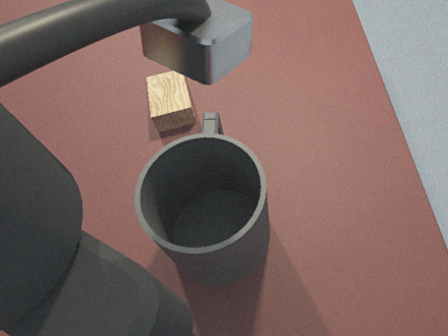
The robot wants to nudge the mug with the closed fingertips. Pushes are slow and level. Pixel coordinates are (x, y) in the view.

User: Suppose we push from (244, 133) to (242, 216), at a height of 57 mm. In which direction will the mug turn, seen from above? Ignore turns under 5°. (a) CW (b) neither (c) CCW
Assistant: a

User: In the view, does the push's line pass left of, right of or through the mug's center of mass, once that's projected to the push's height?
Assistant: Right of it

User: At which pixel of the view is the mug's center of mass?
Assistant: (213, 210)

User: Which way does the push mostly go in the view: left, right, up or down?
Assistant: down
